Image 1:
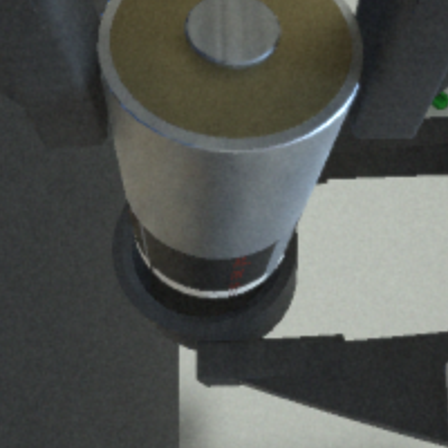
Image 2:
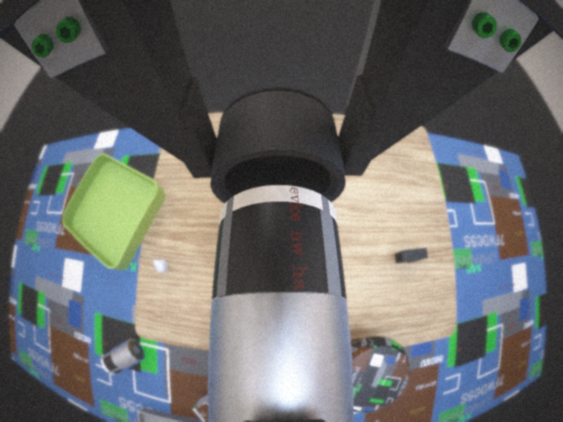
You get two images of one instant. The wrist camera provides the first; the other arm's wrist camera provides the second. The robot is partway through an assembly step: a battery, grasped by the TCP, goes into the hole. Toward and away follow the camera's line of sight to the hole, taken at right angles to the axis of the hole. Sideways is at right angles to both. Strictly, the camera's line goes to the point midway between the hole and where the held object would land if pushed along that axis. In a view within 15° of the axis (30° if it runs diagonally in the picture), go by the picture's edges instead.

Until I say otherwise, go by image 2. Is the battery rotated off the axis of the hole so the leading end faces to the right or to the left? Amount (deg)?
0°
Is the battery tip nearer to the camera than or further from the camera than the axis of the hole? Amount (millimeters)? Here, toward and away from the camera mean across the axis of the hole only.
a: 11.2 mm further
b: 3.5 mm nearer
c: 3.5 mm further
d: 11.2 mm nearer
b
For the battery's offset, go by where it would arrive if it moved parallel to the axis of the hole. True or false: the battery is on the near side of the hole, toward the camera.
True
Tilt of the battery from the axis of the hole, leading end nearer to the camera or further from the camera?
Further
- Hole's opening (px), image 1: [203, 241]
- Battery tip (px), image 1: [212, 221]
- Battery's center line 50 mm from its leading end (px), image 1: [226, 84]
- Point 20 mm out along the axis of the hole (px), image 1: [188, 207]
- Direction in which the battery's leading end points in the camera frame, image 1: [-0.09, 0.37, 0.92]
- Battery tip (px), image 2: [278, 219]
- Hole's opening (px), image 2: [278, 190]
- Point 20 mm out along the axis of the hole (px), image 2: [279, 252]
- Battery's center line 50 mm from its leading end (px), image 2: [280, 406]
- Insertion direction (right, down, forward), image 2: [-0.02, -0.92, 0.38]
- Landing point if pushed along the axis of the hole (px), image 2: [277, 185]
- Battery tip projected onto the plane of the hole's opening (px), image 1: [218, 240]
